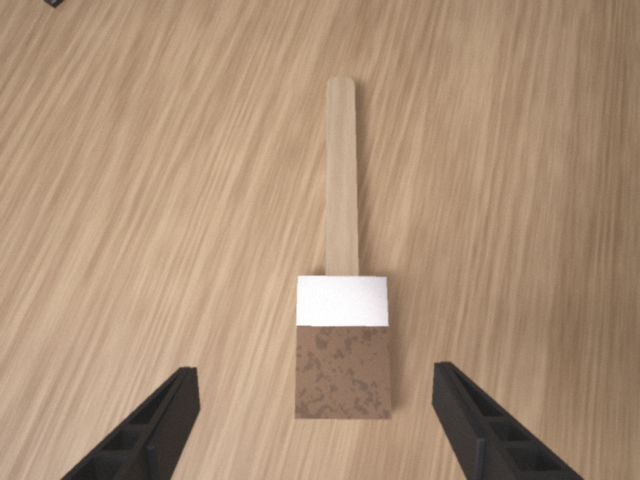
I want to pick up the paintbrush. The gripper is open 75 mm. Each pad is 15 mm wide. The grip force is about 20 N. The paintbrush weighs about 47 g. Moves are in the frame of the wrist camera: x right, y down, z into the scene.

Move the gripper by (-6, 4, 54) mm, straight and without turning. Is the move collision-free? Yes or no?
Yes

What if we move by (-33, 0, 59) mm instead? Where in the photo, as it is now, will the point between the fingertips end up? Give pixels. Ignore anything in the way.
(246, 339)

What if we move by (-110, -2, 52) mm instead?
(74, 339)

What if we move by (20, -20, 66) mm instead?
(358, 294)

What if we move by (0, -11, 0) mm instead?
(317, 350)

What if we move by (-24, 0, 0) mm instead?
(242, 385)

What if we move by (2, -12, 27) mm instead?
(321, 330)
